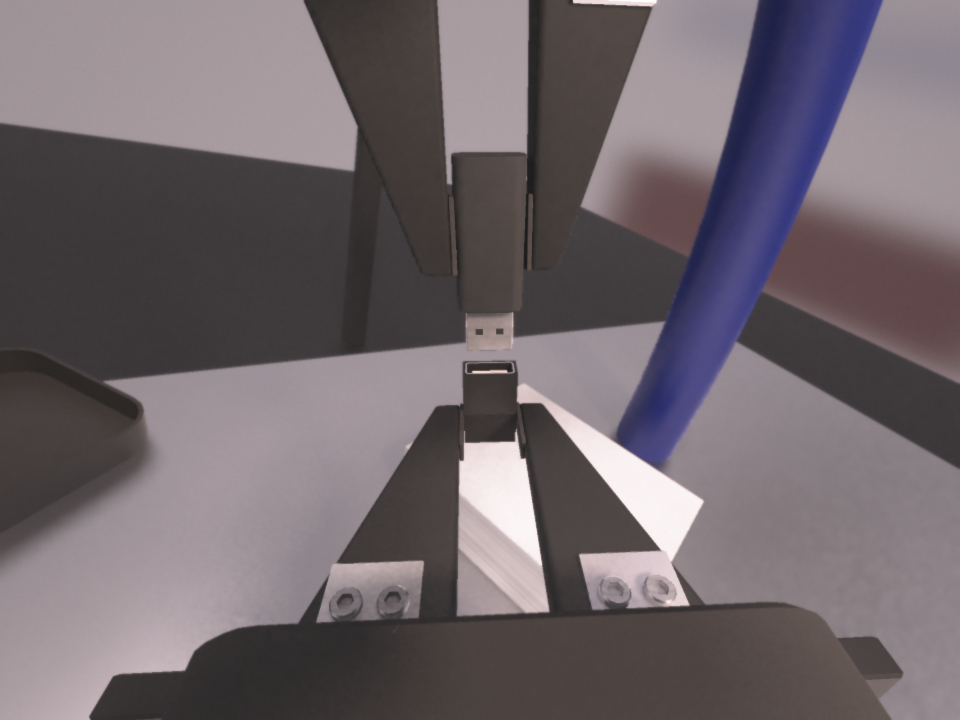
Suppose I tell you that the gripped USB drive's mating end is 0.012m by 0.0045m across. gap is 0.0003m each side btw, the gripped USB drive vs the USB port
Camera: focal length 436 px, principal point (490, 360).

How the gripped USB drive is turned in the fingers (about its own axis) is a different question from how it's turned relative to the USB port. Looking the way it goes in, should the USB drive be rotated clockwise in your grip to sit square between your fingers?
No

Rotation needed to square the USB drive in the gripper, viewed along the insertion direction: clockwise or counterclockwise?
Counterclockwise
